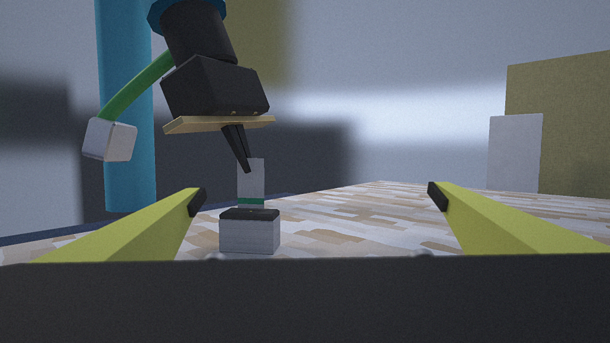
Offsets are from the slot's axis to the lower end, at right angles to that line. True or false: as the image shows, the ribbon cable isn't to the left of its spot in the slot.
False
